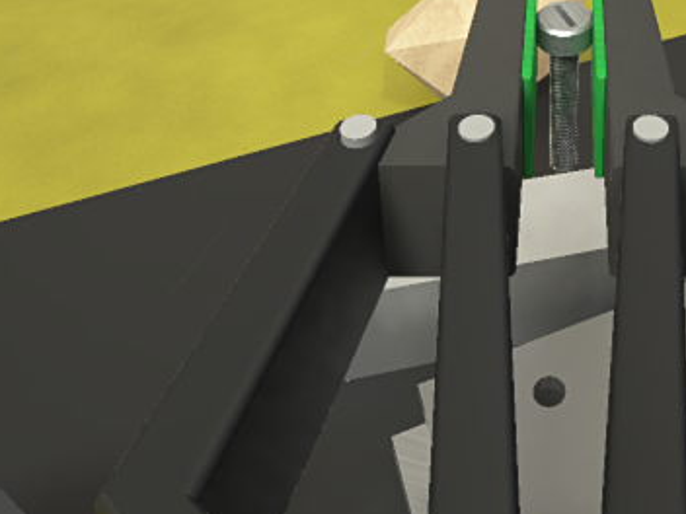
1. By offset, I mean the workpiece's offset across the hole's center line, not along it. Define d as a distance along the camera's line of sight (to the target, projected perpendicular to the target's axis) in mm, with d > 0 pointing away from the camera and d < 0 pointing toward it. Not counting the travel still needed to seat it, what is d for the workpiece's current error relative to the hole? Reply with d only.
2.4
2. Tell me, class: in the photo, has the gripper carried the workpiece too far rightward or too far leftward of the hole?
It has carried it too far rightward.
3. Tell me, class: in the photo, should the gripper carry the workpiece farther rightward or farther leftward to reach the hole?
It should carry it farther leftward.
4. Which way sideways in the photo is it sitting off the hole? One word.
right
